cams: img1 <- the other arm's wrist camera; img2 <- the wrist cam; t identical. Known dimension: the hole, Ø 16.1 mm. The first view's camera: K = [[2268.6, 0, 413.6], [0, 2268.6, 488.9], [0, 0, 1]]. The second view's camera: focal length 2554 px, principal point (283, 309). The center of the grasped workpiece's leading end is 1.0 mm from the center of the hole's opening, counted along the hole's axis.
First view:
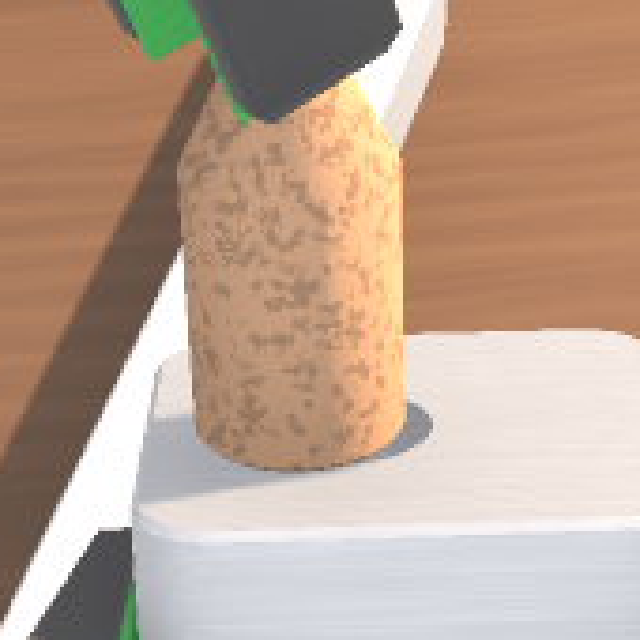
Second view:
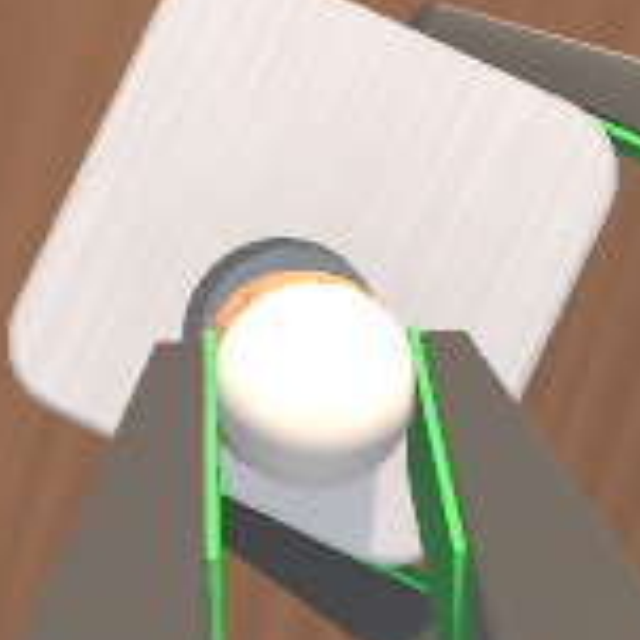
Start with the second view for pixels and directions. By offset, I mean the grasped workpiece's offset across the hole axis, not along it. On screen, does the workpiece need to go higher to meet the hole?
Yes
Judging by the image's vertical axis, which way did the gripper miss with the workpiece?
Down
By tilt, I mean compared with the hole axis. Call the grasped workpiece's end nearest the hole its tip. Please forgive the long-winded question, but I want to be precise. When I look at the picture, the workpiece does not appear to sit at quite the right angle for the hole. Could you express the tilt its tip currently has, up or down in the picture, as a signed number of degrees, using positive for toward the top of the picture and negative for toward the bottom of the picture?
+3°
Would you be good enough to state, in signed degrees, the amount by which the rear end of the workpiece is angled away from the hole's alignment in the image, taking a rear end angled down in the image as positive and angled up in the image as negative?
+3°
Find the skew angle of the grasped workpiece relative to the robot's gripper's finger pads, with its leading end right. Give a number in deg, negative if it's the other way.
-1
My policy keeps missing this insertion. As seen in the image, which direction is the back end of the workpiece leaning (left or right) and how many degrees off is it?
Right, 7 degrees
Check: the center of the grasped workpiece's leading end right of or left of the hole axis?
right
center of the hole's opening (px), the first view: (322, 426)
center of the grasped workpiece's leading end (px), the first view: (299, 423)
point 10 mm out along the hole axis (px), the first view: (317, 295)
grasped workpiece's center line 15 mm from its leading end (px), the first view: (291, 231)
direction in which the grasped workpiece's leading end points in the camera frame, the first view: [0.01, 0.86, 0.51]
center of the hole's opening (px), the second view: (282, 338)
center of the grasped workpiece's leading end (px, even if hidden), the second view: (294, 366)
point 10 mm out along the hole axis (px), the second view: (270, 334)
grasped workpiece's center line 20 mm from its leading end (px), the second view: (305, 377)
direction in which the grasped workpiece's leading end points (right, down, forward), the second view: [-0.03, -0.01, 1.00]
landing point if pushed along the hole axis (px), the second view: (295, 367)
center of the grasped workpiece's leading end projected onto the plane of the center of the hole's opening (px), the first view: (300, 436)
